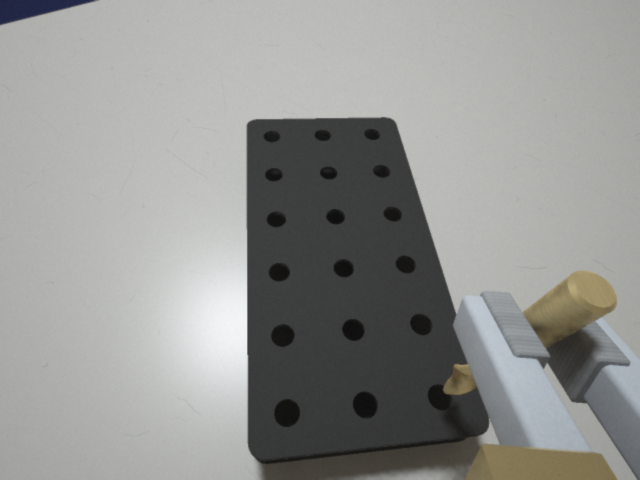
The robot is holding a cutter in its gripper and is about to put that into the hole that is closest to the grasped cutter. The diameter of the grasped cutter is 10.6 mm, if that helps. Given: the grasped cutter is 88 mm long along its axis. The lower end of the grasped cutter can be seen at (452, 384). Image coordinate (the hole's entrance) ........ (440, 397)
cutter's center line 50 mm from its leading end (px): (512, 344)
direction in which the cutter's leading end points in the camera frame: [-0.07, 0.55, 0.83]
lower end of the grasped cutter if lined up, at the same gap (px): (454, 387)
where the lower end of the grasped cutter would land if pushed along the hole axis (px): (438, 393)
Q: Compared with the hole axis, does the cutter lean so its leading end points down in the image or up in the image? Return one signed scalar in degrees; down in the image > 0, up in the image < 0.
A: 0
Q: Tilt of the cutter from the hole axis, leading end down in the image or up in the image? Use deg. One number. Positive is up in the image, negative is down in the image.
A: 0
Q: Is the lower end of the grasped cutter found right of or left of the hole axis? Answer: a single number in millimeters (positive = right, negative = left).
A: -0.5
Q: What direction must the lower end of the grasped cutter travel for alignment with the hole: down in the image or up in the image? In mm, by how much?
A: down, 1.4 mm
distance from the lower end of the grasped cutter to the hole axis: 1.5 mm
